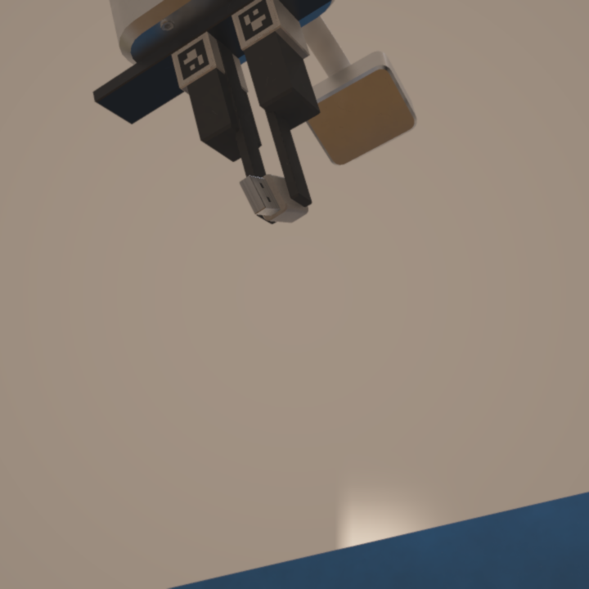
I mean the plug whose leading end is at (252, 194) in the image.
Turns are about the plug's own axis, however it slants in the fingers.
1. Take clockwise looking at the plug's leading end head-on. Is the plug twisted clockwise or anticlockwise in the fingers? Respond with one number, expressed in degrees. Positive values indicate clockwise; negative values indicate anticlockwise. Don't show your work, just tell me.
-5

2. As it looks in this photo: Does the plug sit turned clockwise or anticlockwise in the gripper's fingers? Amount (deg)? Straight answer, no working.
5° anticlockwise

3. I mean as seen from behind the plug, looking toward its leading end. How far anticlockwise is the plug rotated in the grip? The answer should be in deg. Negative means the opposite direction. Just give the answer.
-5
